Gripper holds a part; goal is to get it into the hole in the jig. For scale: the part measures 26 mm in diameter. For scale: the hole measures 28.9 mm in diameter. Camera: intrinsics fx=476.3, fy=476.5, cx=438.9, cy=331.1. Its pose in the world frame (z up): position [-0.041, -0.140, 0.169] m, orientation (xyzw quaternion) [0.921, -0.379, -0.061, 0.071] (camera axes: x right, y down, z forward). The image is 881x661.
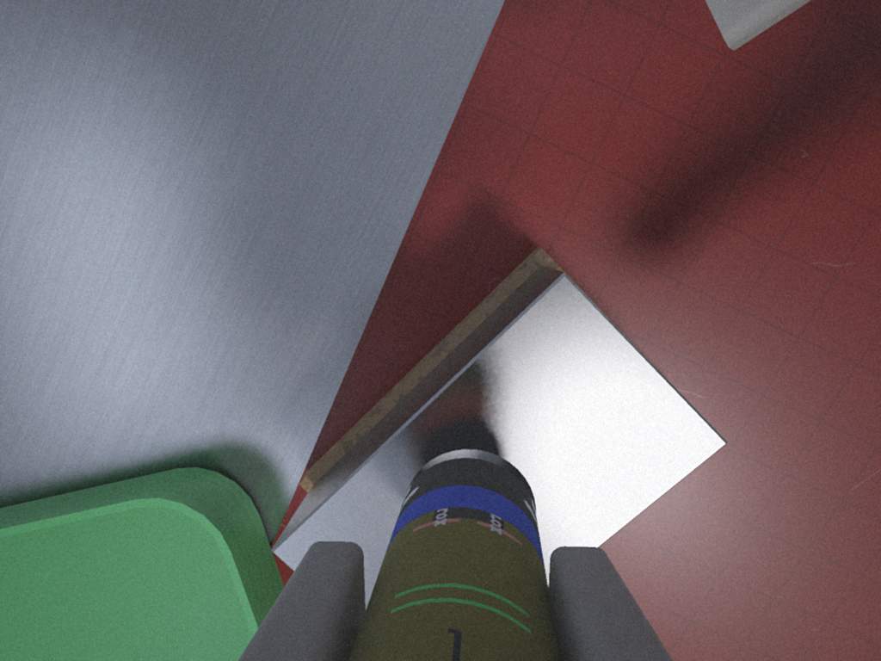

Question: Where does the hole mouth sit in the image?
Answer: (469, 511)

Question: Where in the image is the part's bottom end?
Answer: (468, 519)

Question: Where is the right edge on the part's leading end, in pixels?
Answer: (536, 523)

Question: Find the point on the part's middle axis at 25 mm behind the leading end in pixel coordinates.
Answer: (459, 620)

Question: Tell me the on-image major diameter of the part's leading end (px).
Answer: 136 px

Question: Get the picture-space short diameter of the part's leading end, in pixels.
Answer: 121 px

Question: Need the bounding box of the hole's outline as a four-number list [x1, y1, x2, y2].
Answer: [404, 449, 536, 570]

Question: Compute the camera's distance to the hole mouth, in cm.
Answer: 11.2 cm

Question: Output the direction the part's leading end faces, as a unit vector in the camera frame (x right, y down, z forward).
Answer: [0.11, -0.18, 0.98]

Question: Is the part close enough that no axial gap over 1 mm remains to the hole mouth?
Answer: No

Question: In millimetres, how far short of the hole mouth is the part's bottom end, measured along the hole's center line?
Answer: 11.8 mm

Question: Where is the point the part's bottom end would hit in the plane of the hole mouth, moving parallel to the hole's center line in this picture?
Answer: (468, 489)

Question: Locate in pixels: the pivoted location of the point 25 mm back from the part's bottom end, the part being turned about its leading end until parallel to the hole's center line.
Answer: (468, 620)

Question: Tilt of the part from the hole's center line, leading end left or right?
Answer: Right

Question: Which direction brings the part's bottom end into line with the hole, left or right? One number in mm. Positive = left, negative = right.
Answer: -0.3

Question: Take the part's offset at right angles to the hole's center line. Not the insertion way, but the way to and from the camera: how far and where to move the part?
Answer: 5.3 mm farther from the camera

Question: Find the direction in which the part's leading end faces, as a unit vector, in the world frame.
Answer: [0.04, -0.03, -1.00]

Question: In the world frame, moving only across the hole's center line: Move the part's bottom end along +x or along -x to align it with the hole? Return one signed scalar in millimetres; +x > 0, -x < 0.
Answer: -3.4

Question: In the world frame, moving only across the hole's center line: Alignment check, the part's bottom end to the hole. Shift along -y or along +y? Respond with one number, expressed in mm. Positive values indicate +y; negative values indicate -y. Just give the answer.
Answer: -4.0
